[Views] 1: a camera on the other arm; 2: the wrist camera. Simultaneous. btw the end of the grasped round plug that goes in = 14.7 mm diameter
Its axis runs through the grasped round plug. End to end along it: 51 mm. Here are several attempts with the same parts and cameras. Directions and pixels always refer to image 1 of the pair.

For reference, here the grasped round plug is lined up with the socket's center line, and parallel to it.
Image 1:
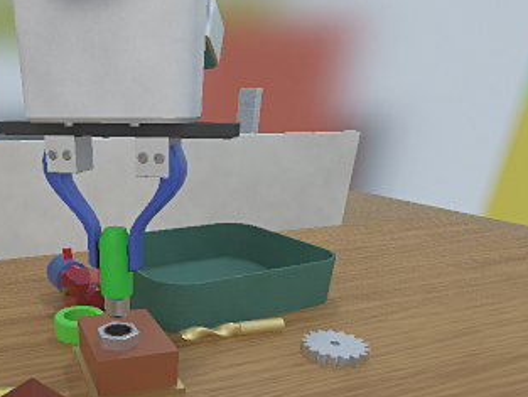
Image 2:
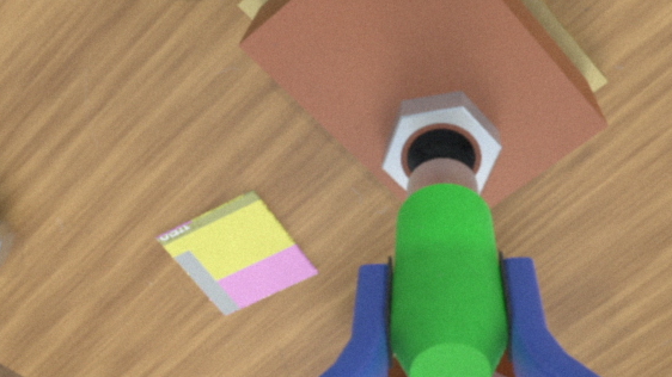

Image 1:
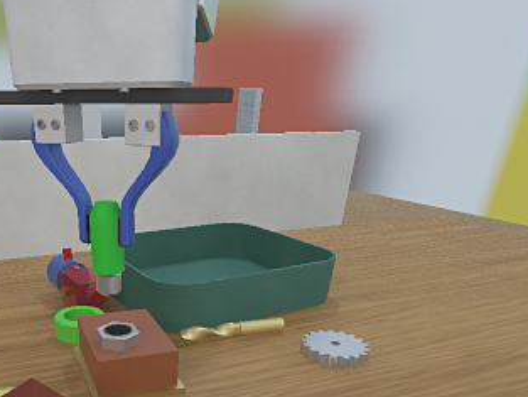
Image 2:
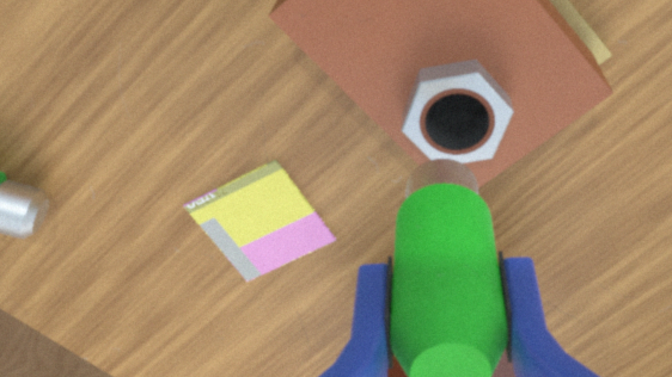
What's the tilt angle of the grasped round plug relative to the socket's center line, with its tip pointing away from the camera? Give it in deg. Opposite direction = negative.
0

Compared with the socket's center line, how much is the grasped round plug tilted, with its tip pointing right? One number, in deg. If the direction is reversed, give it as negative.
0

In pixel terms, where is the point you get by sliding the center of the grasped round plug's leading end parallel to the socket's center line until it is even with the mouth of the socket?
(110, 329)

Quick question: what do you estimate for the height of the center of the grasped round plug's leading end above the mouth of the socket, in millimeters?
23.4 mm

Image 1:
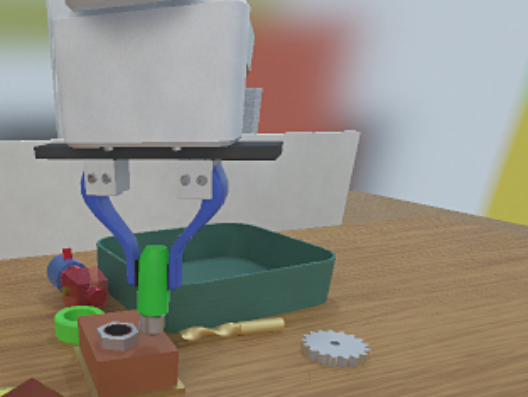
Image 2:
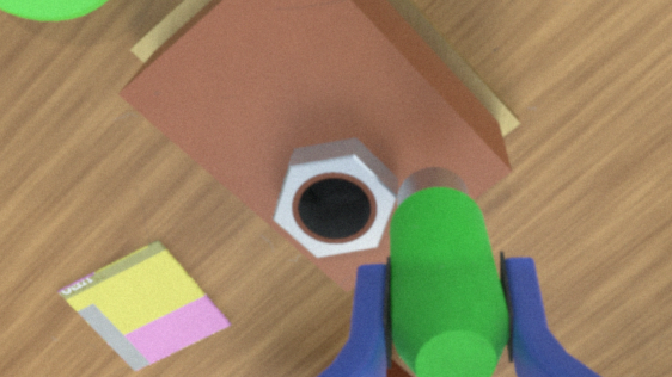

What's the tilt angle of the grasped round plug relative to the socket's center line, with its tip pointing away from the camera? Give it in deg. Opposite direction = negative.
-2

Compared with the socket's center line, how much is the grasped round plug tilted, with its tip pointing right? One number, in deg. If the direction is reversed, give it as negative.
-3

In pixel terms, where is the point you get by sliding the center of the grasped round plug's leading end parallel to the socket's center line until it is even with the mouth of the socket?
(151, 333)

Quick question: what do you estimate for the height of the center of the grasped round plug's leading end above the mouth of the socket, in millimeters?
0.6 mm

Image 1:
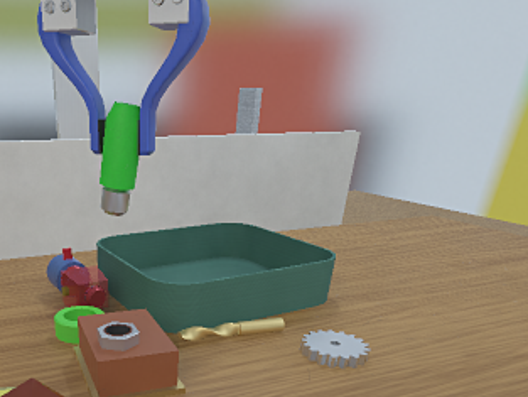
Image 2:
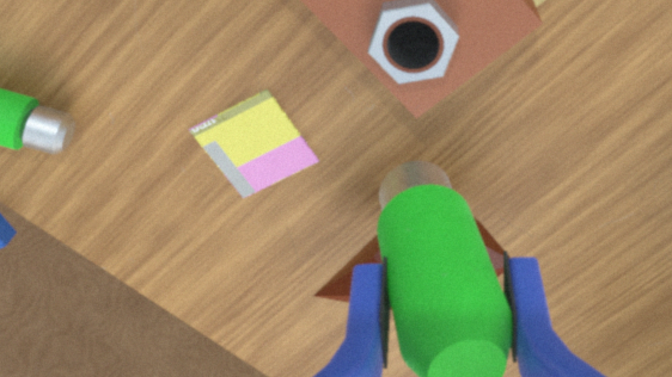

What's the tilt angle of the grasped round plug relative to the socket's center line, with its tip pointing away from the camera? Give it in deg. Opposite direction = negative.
4

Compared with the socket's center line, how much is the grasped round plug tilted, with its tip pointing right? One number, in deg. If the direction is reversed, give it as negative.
-9

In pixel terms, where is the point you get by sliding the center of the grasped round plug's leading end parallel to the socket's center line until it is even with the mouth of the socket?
(117, 331)

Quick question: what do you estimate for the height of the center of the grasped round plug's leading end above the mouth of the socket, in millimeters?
69.1 mm

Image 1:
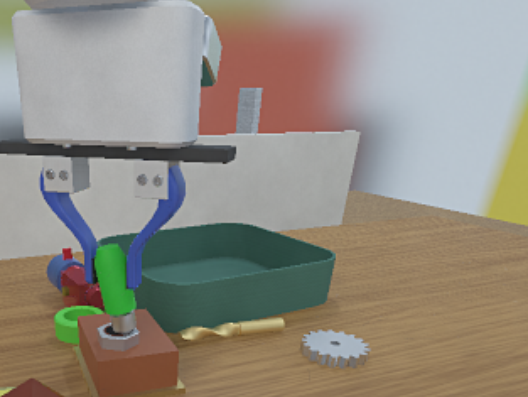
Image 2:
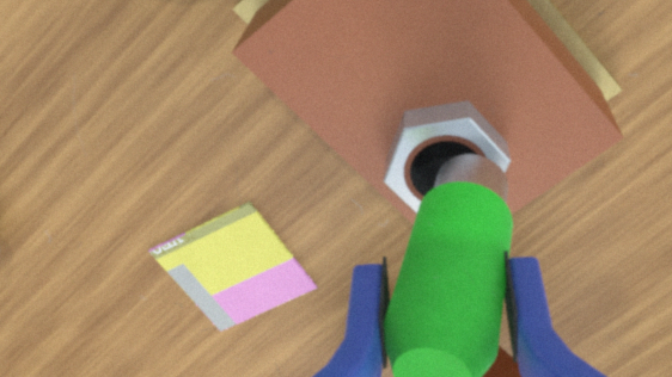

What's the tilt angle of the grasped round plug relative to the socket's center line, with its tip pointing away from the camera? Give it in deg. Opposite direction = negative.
-2

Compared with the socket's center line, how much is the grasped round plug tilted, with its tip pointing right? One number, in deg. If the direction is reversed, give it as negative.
10

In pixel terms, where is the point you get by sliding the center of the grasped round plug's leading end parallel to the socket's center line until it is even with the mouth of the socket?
(125, 331)

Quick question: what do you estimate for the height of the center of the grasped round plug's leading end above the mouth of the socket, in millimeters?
1.1 mm
